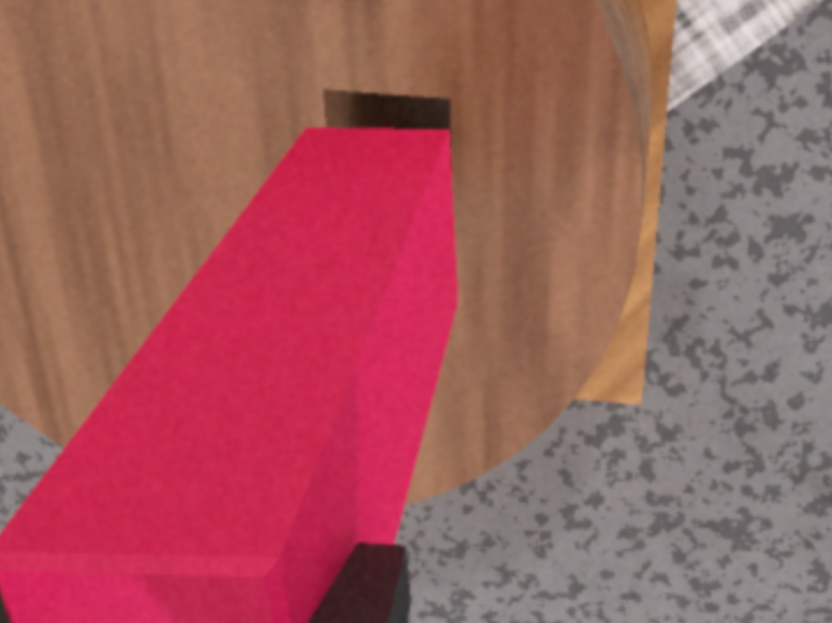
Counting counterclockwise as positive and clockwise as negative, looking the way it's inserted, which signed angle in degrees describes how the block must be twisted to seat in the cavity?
-2°

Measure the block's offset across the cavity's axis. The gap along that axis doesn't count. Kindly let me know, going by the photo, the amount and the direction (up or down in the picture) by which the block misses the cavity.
Up, 3.1 mm

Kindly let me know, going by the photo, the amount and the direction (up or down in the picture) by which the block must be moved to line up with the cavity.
Down, 3.1 mm

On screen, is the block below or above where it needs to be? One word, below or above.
above

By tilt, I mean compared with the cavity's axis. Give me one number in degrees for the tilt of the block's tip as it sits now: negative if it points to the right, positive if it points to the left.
+4°

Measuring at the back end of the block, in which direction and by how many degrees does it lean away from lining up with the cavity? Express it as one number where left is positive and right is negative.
-4°

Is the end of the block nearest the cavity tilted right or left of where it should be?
left

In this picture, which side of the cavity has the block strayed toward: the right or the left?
It has strayed toward the right.
